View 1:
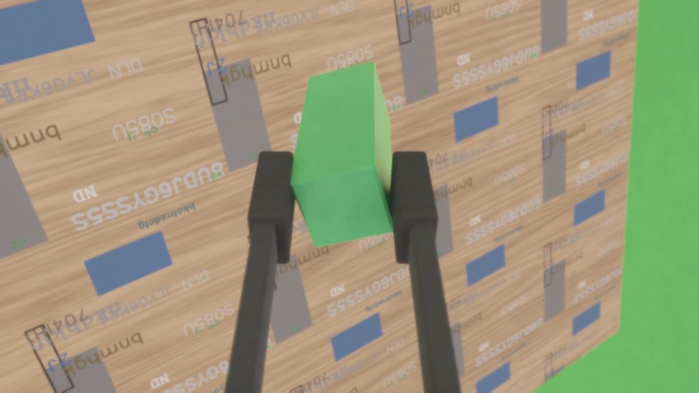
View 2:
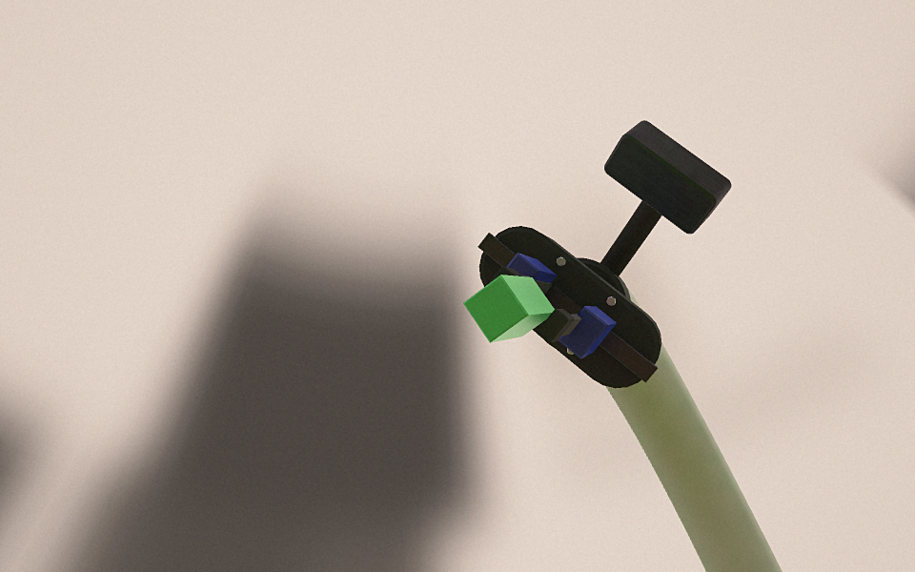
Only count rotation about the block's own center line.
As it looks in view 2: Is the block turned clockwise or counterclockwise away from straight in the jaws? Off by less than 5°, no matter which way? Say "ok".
clockwise
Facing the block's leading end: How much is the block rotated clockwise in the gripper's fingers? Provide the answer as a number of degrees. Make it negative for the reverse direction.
15.9
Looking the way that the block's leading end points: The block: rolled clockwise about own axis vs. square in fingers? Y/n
no
